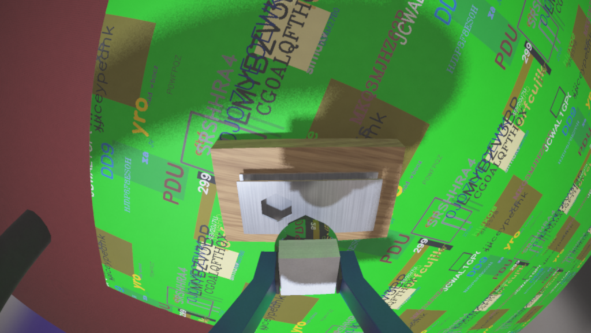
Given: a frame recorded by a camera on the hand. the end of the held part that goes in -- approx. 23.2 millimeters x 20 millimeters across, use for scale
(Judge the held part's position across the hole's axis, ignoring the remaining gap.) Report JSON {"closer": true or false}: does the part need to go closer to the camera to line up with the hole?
{"closer": false}
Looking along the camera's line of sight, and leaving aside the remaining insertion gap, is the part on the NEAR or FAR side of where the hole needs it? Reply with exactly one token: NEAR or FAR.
NEAR
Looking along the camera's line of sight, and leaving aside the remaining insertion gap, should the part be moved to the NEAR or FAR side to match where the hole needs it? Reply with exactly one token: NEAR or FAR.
FAR
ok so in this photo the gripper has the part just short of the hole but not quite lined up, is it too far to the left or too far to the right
too far to the right
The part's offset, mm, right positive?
18.2 mm
